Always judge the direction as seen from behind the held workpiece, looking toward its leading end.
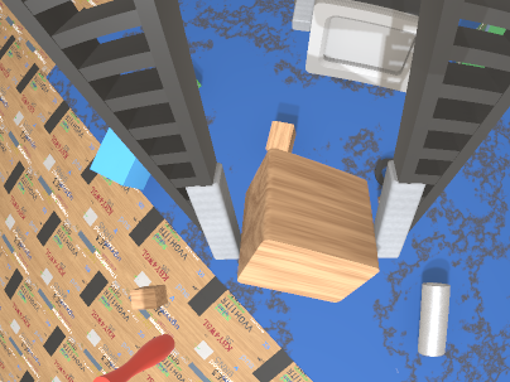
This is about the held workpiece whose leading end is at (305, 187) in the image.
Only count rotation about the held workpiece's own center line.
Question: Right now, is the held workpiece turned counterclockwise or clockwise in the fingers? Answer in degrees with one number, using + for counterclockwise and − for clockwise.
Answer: -26.5

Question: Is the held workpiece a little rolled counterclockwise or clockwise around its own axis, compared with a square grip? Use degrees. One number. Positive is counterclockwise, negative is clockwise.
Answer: -26.5
